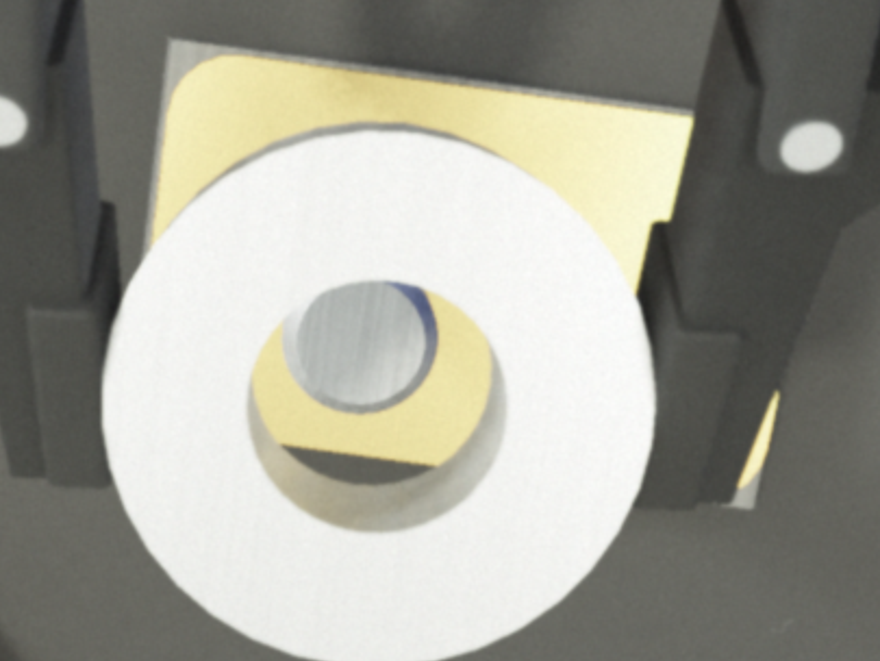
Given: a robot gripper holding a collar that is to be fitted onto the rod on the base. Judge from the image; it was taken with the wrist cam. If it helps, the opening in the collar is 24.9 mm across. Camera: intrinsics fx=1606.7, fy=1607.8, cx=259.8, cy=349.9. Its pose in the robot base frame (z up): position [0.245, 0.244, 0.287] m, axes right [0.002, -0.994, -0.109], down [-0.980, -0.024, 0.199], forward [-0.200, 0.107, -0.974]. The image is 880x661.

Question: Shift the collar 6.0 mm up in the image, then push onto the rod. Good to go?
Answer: No. That move goes the wrong way. Move the collar 6.0 mm down in the image. Then push it straight on.
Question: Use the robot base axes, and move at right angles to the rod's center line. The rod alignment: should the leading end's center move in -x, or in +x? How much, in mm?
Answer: -x, 6.0 mm
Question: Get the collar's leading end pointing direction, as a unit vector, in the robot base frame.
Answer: [0.01, 0.08, -1.00]
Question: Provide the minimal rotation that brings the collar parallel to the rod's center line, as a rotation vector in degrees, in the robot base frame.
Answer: [0, 0, 0]
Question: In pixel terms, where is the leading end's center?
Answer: [370, 371]
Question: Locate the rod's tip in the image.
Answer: [360, 341]
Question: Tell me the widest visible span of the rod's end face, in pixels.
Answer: 128 px
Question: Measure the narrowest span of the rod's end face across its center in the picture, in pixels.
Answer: 124 px
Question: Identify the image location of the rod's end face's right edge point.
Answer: [424, 342]
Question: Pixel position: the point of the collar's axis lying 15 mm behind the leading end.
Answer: [376, 406]
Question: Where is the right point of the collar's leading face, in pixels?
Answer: [621, 373]
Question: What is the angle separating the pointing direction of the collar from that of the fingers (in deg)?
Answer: 58.7°
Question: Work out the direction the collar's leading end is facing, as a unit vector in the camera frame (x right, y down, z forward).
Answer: [0.03, -0.21, 0.98]
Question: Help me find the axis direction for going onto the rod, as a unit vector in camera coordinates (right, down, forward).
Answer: [0.03, -0.21, 0.98]
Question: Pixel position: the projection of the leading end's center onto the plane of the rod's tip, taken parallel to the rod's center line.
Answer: [359, 296]
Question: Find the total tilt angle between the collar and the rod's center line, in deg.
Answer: 0.0°
